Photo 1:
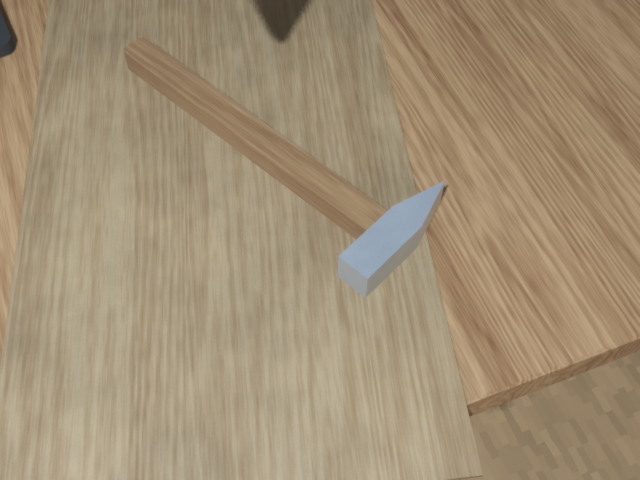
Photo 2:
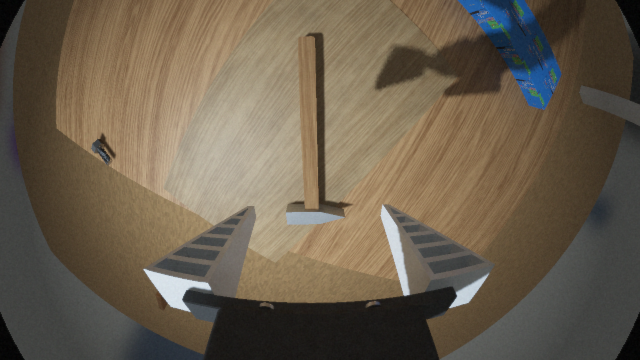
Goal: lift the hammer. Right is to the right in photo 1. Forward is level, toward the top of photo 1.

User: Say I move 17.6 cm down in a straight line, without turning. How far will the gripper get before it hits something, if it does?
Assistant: About 16.5 cm
